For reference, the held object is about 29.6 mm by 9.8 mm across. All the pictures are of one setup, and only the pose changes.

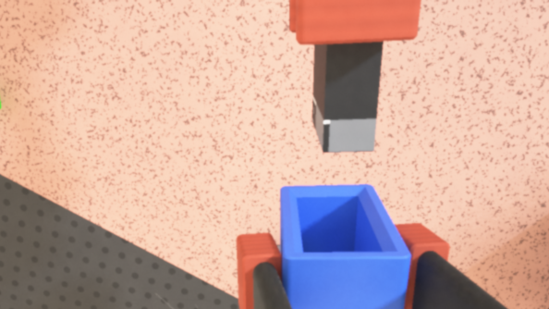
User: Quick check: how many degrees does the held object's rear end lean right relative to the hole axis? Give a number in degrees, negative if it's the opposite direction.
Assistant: 0
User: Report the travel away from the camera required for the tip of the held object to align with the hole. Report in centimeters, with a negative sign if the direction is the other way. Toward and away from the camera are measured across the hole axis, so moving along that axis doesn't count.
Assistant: 0.0
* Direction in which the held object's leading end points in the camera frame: [0.05, 0.89, 0.46]
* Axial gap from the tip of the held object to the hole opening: 1.9 cm

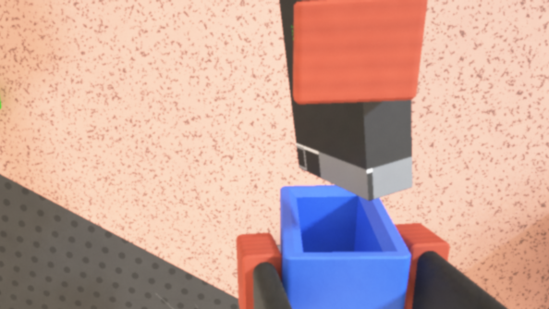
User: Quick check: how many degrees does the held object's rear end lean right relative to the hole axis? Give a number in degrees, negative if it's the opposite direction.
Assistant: -7
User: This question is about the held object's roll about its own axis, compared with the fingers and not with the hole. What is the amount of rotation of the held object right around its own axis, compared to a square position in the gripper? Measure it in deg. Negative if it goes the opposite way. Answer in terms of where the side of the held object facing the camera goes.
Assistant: 24
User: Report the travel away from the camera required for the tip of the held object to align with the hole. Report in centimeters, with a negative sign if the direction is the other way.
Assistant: 0.5
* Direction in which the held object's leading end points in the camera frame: [0.18, 0.87, 0.45]
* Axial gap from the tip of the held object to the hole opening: 1.1 cm

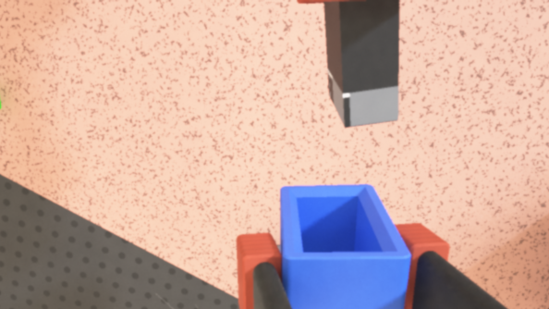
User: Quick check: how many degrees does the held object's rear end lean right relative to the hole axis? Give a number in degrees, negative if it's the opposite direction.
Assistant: -6
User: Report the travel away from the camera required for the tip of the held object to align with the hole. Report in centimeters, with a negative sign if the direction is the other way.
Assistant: 0.1
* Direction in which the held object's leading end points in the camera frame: [0.16, 0.86, 0.48]
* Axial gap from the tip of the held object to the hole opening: 2.5 cm

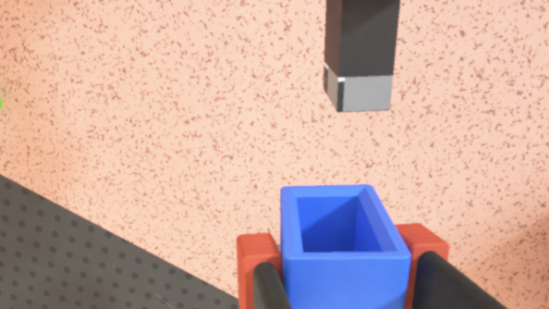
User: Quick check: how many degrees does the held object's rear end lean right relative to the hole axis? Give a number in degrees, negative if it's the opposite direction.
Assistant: 0
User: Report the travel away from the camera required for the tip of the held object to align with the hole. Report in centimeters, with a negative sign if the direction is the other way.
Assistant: -0.1
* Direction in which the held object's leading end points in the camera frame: [0.05, 0.89, 0.46]
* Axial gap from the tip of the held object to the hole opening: 2.6 cm

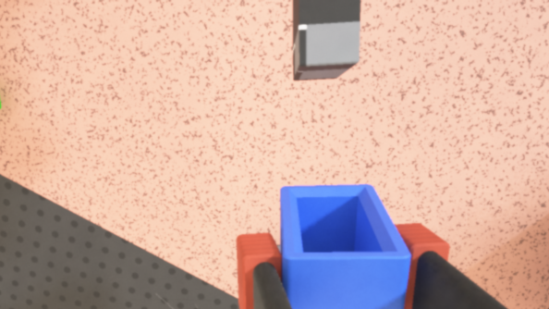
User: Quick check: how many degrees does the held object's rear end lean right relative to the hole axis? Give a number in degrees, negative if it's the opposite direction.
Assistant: -2
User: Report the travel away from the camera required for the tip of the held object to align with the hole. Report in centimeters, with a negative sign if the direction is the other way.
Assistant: 0.9
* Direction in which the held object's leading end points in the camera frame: [0.04, 0.96, 0.27]
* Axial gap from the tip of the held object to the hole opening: 3.3 cm

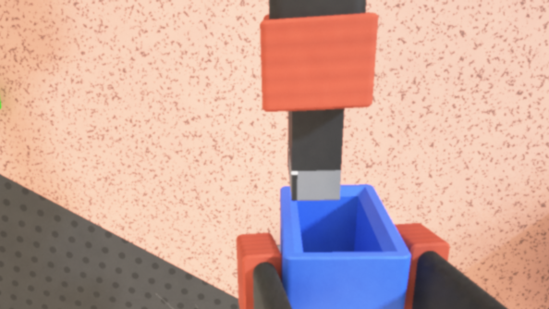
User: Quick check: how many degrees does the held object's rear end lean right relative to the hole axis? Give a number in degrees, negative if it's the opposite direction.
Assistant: 0
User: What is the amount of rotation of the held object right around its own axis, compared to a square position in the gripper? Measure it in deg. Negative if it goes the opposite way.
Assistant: 0
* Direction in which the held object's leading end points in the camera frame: [0.05, 0.90, 0.43]
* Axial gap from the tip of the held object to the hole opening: 0.8 cm

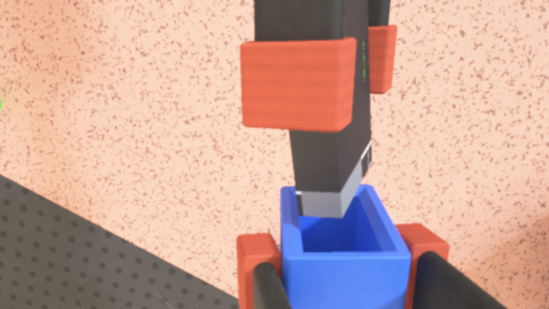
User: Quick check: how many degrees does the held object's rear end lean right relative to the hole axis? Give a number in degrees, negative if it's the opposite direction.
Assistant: -6
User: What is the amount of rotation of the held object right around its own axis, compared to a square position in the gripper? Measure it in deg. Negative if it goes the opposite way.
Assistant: 0
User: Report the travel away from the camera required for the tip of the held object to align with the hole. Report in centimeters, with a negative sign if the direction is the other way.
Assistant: -0.5
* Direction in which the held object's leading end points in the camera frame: [0.18, 0.83, 0.53]
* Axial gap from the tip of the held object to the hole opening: 0.5 cm

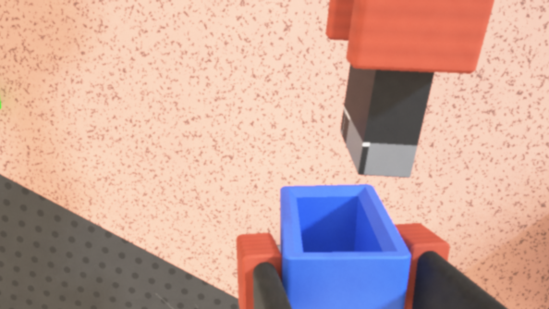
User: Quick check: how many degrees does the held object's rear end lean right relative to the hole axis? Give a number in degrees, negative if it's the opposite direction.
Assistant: 5
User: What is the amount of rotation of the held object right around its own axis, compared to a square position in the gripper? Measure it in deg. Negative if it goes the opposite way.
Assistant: 0
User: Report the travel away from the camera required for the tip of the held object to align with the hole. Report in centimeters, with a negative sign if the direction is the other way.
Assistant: 0.3
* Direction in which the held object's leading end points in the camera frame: [-0.03, 0.86, 0.51]
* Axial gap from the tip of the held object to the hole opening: 1.6 cm
